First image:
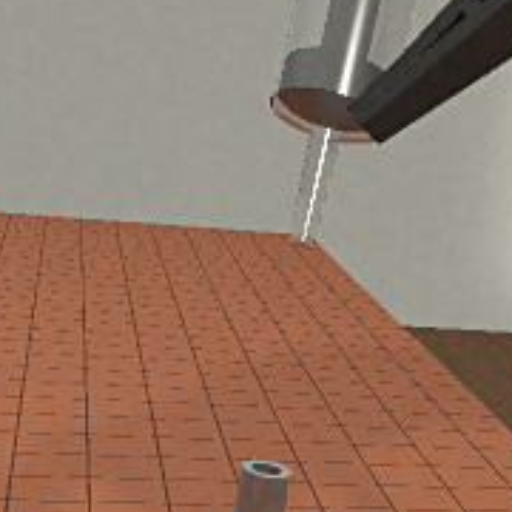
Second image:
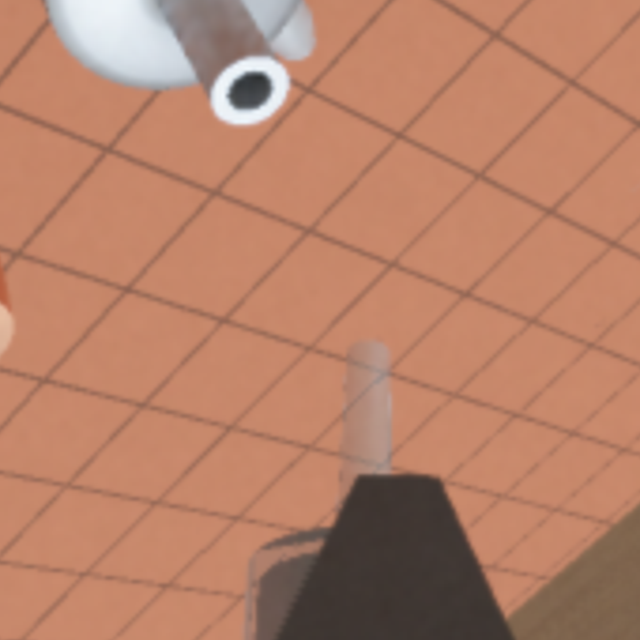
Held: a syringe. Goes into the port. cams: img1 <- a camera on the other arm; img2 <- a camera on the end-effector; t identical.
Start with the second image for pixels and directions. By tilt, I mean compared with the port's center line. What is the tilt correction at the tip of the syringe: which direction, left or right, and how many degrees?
Left, 26°
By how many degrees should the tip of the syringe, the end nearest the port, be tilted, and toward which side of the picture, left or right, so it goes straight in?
26° to the left
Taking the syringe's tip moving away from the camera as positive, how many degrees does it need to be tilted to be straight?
5°
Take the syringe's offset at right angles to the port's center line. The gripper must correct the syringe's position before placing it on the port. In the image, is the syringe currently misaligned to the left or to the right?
To the left
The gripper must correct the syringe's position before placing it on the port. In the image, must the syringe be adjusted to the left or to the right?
To the right
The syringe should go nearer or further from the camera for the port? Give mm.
Nearer, 1.8 mm.
